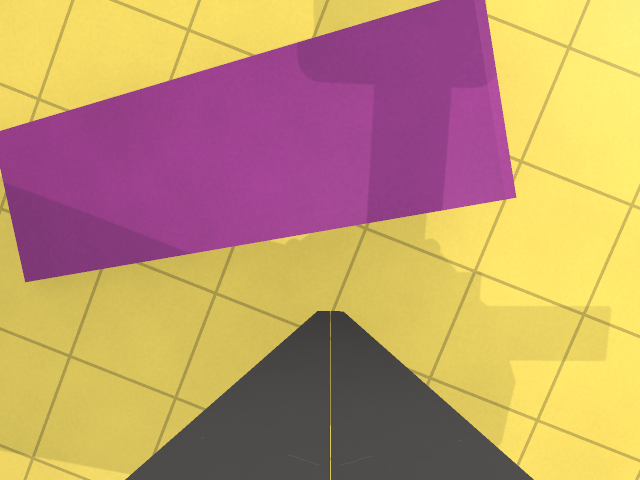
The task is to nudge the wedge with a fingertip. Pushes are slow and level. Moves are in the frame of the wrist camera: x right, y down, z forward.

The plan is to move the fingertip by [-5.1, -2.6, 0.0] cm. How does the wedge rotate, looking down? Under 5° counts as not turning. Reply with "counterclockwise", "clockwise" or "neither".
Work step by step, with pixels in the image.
The push goes from [330, 319] to [124, 214].
In the image, it goes mostly left.
The center of mass is at [288, 151].
The push's line passes below the center of mass.
Pushing left, below the center of mass, turns it clockwise.
Answer: clockwise

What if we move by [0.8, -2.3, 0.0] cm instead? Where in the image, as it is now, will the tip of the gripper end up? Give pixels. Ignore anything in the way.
[363, 225]

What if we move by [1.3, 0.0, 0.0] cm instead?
[380, 319]
